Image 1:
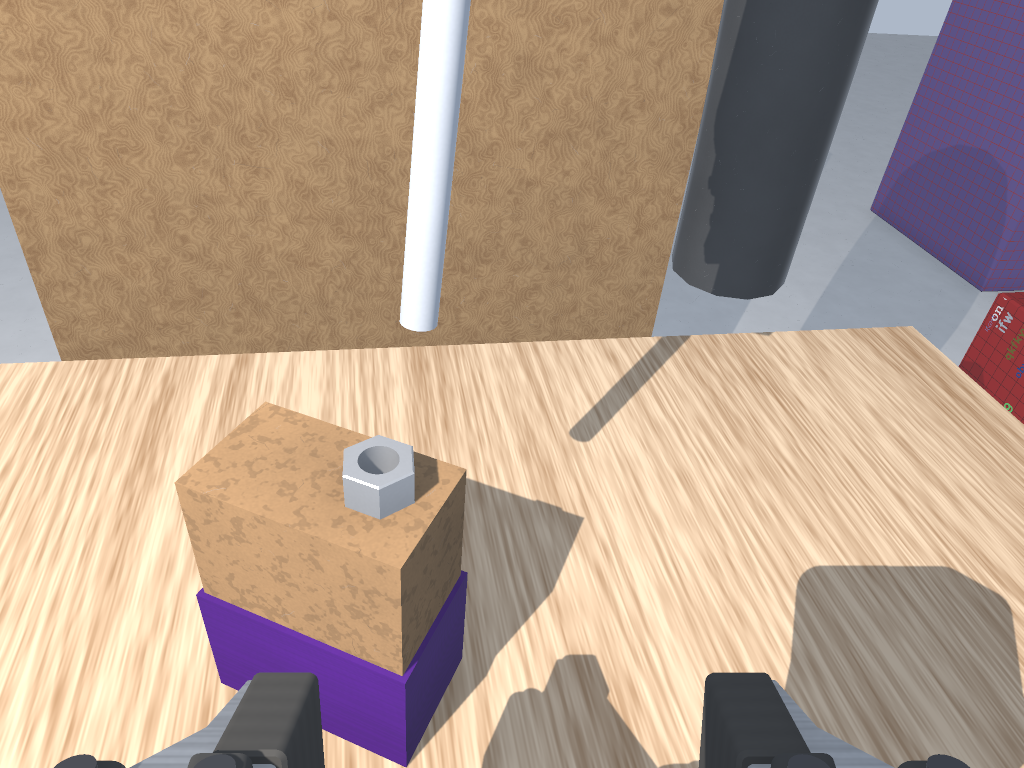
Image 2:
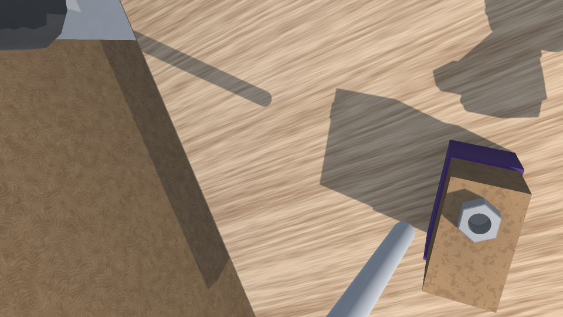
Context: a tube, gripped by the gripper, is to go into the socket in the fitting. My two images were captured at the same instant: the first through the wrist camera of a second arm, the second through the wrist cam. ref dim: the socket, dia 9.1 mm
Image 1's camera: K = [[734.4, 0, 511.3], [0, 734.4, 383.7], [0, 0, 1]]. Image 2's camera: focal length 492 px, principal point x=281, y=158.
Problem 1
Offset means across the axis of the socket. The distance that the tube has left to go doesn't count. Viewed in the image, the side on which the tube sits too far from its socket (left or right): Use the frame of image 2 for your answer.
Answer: Left

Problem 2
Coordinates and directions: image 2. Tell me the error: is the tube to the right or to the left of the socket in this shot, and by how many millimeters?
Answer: To the left, 29.1 millimeters

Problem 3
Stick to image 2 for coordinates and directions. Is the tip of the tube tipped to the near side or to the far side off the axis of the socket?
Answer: far side

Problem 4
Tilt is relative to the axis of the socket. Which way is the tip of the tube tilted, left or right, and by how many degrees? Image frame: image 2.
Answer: Right, 6 degrees

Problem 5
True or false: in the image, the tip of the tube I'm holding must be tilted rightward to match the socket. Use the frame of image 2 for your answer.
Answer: False

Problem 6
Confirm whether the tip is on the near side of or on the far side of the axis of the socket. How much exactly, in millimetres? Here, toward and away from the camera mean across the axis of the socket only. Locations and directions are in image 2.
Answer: far side, 0.4 mm

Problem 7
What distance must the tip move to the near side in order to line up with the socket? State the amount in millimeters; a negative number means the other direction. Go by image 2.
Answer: 0.4
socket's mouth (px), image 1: x=378, y=459
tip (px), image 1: x=418, y=322
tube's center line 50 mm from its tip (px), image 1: x=437, y=102
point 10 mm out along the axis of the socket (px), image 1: x=377, y=425
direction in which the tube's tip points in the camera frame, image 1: [-0.14, 0.84, 0.52]
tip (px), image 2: x=403, y=232
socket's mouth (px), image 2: x=479, y=223
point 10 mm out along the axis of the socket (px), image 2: x=480, y=232
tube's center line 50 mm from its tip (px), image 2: x=372, y=279
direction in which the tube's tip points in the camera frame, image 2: [0.42, -0.16, 0.89]
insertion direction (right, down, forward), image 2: [0.32, -0.21, 0.92]
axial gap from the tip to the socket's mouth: 18.2 mm
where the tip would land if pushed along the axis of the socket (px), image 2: x=407, y=217
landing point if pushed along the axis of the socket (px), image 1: x=418, y=383
